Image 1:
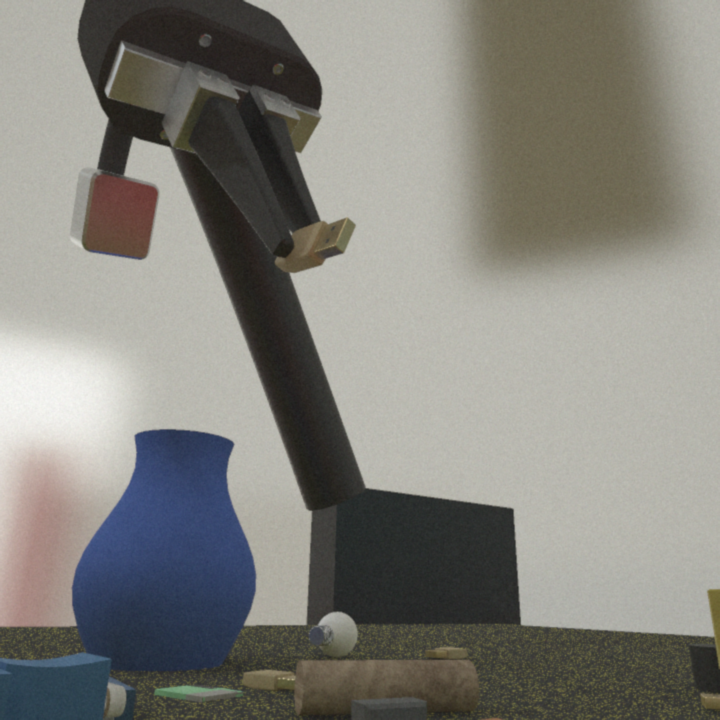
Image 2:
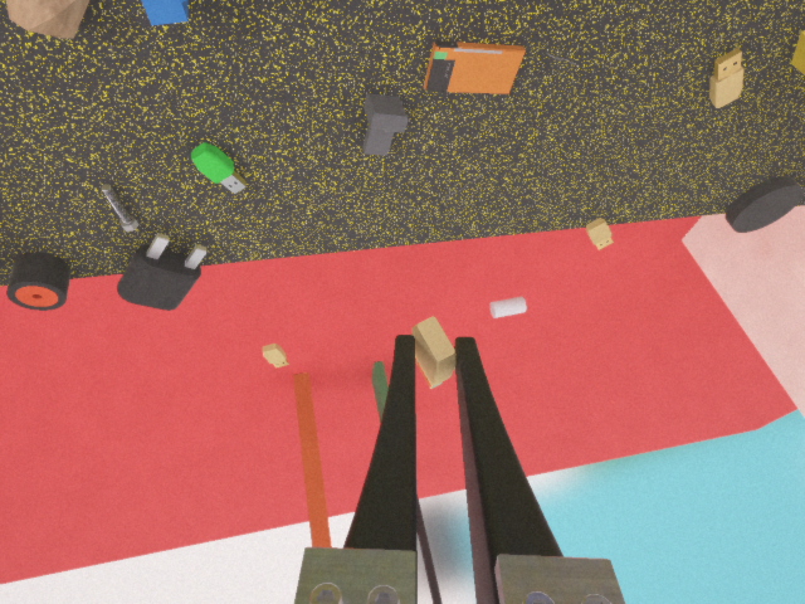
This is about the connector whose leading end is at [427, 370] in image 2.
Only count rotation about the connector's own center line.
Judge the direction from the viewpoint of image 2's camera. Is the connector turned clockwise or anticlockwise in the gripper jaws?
anticlockwise

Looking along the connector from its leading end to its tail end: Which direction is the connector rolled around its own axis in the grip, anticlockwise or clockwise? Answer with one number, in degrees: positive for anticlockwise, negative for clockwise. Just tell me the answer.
-30

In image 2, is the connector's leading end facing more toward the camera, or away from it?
away

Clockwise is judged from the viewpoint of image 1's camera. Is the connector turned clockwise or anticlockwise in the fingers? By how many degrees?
clockwise, 30 degrees
